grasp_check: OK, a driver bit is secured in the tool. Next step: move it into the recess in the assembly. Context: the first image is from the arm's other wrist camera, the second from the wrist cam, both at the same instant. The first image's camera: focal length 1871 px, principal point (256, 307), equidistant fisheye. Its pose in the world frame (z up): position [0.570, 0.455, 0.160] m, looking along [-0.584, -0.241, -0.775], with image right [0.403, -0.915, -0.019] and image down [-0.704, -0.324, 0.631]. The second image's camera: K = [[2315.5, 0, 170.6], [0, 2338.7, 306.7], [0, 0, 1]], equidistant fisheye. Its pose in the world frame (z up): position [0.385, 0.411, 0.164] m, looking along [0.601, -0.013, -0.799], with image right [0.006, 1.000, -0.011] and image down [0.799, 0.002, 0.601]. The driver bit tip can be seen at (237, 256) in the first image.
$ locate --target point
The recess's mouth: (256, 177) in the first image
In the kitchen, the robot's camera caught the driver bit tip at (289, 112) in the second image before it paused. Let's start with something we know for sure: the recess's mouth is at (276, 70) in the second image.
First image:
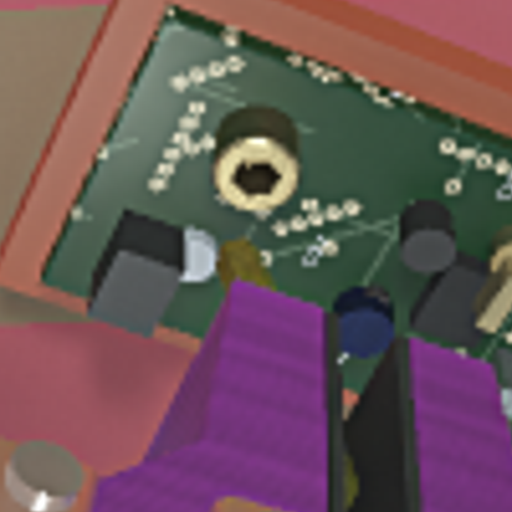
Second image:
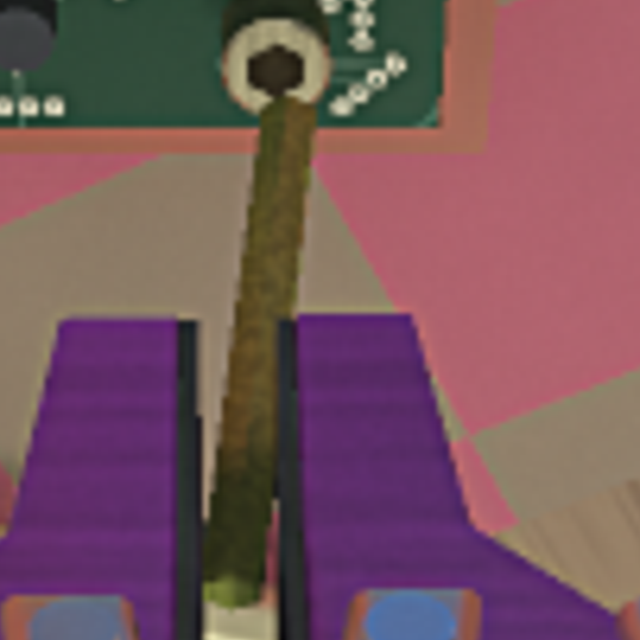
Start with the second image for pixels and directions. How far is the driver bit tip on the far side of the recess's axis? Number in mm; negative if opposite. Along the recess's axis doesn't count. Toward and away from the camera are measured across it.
-2

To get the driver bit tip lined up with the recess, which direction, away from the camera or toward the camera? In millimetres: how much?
away, 2 mm
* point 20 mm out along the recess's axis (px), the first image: (251, 310)
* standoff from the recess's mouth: 10 mm
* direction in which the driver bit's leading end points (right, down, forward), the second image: [0.12, -0.78, 0.61]

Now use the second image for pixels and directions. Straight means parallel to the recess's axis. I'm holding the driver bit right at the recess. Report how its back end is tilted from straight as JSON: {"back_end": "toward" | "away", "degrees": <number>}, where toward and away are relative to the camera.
{"back_end": "away", "degrees": 14}

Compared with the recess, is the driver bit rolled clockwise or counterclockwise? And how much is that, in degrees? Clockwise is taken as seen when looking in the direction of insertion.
Hard to tell from this view: somewhere between 15° clockwise and 15° counterclockwise. I'd look again from closer, or from another side.

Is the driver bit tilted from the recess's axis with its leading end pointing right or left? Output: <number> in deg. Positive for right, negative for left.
+7
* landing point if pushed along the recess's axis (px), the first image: (239, 194)
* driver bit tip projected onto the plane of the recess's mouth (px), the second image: (285, 42)
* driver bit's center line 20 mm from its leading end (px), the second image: (262, 337)
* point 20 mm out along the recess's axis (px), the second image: (284, 224)

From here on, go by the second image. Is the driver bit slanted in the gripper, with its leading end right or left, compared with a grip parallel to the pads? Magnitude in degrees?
right, 7°

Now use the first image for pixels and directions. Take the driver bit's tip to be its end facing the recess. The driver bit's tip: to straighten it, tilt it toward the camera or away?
Toward, by 12°.

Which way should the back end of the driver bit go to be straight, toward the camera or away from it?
Away from the camera, by 12°.
